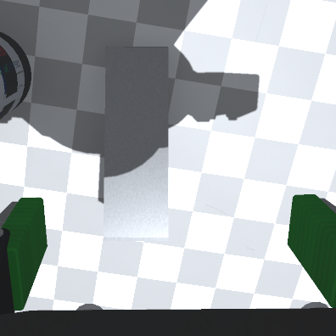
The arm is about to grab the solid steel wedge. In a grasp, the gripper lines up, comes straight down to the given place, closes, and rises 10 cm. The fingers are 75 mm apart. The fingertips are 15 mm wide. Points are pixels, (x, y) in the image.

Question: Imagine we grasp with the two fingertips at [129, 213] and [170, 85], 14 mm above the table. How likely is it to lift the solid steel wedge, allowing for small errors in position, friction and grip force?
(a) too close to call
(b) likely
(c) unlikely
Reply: c
